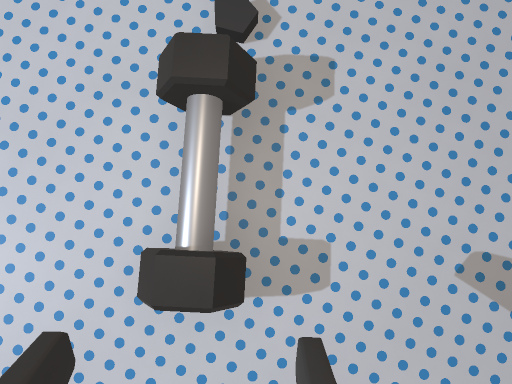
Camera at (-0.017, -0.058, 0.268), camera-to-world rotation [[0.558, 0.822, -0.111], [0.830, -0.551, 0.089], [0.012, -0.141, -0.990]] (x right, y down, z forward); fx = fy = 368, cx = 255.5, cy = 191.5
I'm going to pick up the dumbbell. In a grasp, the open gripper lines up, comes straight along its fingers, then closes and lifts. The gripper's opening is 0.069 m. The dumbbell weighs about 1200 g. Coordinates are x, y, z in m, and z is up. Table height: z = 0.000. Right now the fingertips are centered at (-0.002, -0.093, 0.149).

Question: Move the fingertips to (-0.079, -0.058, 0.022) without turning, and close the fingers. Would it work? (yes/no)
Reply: yes

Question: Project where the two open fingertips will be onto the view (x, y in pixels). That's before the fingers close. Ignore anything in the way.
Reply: (150, 166) and (251, 169)

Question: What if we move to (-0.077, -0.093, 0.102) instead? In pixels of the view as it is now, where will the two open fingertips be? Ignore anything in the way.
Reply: (38, 175) and (190, 179)

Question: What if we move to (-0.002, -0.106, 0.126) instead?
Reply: (72, 350) and (261, 354)

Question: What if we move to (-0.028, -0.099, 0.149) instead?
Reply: (14, 285) and (234, 291)
